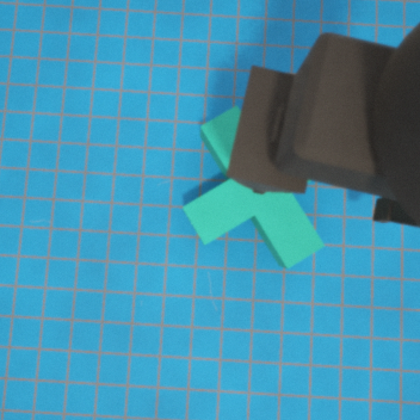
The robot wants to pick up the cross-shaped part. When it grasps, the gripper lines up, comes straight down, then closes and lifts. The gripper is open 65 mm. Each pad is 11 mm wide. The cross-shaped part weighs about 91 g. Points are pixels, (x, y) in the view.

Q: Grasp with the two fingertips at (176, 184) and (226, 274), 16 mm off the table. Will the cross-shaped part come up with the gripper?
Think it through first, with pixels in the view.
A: Way in: clear.
The fingers overlap it by 6 mm from their tips.
Width at the pads: 27 mm
Once gripped, the pads press on it head-on.
Weight: about 91 g
Center of mass: (258, 188), 46 mm horizontally from the middle of where it's gripped
The pads can hold that.
Answer: Yes.
